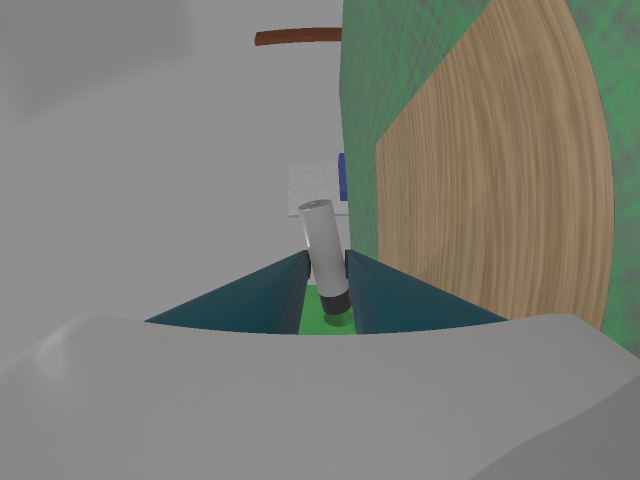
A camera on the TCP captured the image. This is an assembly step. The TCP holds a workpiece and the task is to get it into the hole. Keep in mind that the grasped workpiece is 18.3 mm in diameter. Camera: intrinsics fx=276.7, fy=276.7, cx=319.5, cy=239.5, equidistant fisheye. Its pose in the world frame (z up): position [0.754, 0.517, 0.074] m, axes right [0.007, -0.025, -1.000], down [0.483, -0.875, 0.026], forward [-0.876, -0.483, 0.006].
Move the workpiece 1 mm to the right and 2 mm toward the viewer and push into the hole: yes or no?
No. That move goes the wrong way. Swing the workpiece's tail end 10 degrees to the right, pivoting on its leading end. Move the workpiece 1 mm to the right and 2 mm away from the viewer. Then slide it straight in.
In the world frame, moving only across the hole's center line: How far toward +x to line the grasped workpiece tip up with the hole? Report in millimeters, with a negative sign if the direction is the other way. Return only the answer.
-2
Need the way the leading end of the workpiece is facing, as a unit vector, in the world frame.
[0.14, -0.97, -0.18]
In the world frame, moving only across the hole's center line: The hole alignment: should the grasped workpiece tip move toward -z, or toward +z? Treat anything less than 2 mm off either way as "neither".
neither
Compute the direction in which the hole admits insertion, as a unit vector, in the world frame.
[0.16, -0.99, 0.00]
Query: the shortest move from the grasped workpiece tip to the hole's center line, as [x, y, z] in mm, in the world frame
[-2.0, -0.3, -1.2]
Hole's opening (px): (338, 317)
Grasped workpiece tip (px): (337, 306)
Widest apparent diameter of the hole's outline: 30 px
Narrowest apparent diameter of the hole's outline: 17 px
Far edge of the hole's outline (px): (338, 309)
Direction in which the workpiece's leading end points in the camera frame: [0.21, 0.92, 0.35]
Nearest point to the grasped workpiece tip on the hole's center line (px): (338, 304)
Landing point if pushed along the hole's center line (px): (337, 319)
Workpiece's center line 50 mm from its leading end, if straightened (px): (337, 228)
